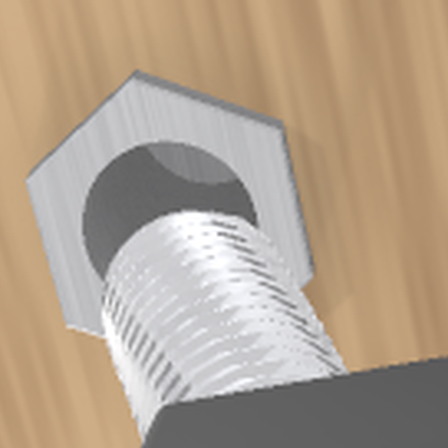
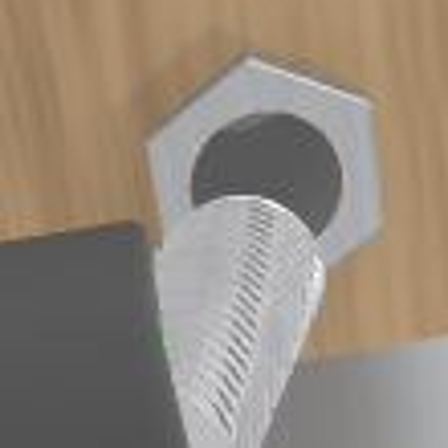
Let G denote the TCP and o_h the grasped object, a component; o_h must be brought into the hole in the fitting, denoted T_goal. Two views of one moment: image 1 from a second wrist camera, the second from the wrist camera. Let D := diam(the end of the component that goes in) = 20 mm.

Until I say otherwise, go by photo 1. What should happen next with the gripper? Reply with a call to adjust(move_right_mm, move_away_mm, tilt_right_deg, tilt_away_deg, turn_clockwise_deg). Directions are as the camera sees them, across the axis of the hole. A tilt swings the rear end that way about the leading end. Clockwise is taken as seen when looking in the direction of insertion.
adjust(-4.4, 2.6, -14, 1, 0)
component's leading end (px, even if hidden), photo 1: (194, 300)
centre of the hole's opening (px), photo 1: (170, 231)
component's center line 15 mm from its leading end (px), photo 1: (221, 357)
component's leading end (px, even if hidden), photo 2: (244, 273)
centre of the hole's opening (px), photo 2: (266, 186)
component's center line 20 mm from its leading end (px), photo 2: (214, 326)
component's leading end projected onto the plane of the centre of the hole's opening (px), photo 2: (228, 194)
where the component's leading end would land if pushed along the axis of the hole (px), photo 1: (214, 221)
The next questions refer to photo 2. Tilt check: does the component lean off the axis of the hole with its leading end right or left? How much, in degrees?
12 degrees right
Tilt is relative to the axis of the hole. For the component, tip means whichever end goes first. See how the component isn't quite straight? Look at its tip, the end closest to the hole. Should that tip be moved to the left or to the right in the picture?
Left
